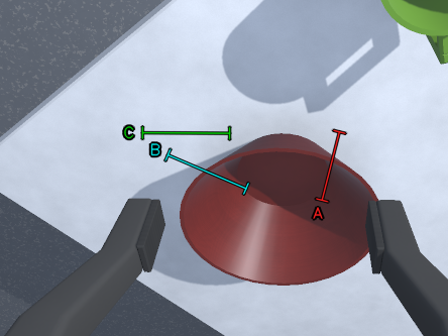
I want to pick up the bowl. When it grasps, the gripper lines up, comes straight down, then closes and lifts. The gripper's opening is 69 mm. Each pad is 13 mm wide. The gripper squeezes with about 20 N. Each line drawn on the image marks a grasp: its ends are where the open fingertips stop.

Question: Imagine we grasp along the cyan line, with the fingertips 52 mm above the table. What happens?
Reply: It swings in the fingers, since they grip too far from its center of mass.
